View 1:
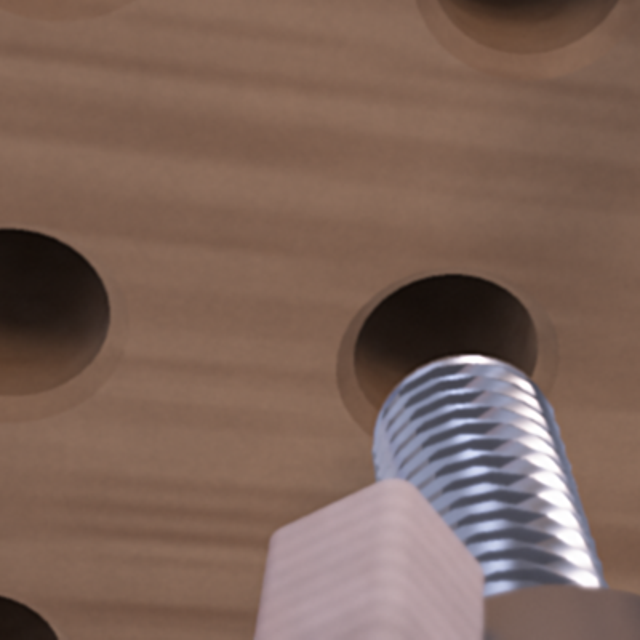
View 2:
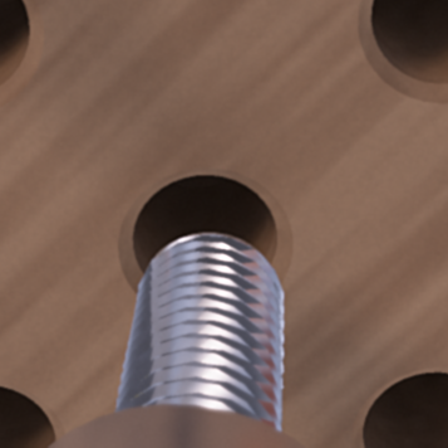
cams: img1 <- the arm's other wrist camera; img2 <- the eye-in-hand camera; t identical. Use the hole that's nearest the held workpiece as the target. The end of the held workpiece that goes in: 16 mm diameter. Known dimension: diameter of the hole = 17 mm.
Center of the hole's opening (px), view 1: (448, 364)
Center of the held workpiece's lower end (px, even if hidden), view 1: (462, 433)
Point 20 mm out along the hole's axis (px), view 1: (476, 500)
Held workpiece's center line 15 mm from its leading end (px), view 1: (483, 528)
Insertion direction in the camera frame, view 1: [-0.14, -0.41, 0.90]
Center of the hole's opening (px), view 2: (205, 247)
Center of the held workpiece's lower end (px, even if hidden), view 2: (211, 295)
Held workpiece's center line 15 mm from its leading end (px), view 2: (203, 367)
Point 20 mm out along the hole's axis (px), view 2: (212, 343)
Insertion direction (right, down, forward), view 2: [0.00, -0.34, 0.94]
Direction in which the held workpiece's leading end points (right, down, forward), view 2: [0.09, -0.29, 0.95]
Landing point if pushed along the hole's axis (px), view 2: (207, 247)
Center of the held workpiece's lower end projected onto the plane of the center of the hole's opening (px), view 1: (449, 366)
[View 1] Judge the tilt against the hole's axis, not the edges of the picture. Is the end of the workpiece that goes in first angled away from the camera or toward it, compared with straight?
away
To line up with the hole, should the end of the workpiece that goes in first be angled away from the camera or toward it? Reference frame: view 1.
toward
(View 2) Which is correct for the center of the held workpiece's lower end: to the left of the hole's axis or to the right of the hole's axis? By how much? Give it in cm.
0.02 cm right
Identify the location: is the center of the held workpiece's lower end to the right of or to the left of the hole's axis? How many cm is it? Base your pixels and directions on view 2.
0.02 cm right
